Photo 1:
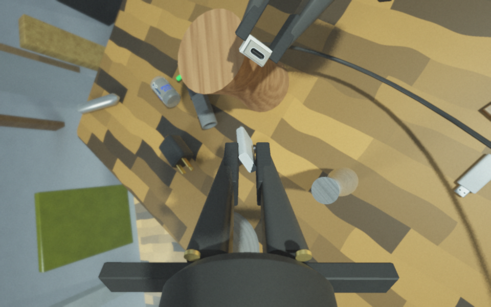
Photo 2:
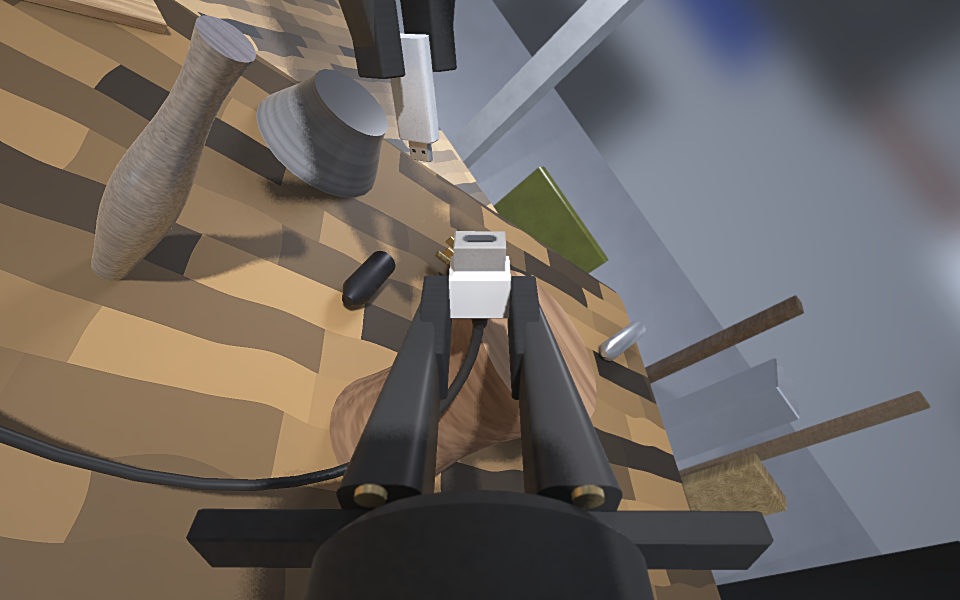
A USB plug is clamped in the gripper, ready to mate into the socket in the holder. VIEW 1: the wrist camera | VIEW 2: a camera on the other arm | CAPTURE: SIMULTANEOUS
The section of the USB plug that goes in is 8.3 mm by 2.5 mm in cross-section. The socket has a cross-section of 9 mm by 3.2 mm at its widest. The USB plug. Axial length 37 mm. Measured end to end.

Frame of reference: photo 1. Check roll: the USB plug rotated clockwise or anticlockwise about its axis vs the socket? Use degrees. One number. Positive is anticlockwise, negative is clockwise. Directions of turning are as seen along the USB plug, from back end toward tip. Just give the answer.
-26.7
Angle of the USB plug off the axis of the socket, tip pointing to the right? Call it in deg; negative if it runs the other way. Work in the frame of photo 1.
-0.6
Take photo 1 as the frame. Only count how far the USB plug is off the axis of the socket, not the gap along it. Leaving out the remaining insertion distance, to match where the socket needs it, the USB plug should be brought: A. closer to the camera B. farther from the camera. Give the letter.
A
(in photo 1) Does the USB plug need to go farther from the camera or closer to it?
Closer to the camera, by 44 mm.
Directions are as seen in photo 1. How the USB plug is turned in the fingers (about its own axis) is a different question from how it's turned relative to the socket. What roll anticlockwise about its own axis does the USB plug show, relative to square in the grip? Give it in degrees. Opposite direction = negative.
29.1
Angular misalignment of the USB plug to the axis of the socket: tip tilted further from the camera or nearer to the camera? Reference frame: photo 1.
Nearer
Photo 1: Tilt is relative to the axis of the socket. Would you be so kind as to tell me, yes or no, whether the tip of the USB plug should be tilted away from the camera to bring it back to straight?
Yes
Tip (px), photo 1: [243, 130]
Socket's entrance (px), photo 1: [257, 53]
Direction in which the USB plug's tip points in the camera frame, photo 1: [-0.07, -0.54, 0.84]
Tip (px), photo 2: [422, 159]
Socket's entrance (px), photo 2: [479, 238]
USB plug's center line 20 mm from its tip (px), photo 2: [413, 97]
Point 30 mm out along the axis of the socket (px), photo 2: [480, 128]
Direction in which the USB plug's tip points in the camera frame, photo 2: [0.05, 0.78, 0.62]
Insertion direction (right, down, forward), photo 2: [0.00, 0.76, 0.65]
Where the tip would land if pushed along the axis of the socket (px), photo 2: [422, 165]
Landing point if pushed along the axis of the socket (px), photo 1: [243, 129]
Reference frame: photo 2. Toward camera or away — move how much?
45 mm toward the camera.
